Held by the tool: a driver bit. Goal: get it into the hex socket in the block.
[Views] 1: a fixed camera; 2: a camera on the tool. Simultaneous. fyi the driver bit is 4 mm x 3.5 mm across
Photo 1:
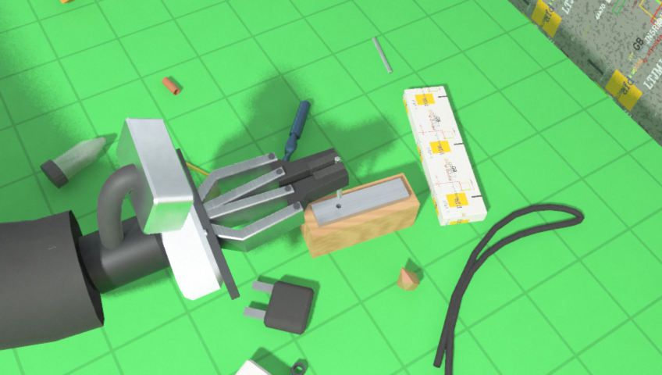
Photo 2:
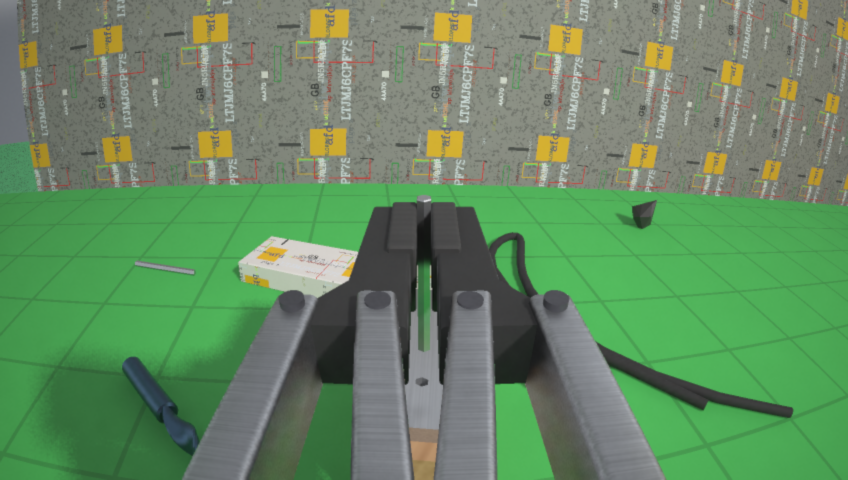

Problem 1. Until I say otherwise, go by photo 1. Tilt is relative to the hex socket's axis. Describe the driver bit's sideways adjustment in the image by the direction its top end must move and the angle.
Right, 6°

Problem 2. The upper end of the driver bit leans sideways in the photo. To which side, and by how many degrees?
Left, 6°
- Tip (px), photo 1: [339, 196]
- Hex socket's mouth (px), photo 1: [338, 206]
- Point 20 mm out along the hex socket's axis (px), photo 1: [340, 192]
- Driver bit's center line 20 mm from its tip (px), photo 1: [338, 181]
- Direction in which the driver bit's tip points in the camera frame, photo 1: [0.03, 0.55, 0.84]
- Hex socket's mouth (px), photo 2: [421, 381]
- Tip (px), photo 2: [423, 348]
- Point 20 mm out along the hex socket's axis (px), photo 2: [425, 331]
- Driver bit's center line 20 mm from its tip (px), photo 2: [423, 294]
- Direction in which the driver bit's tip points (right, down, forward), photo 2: [0.00, 0.87, 0.50]
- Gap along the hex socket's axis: 14 mm
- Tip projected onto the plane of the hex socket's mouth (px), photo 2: [421, 381]
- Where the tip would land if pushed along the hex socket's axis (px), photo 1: [338, 206]
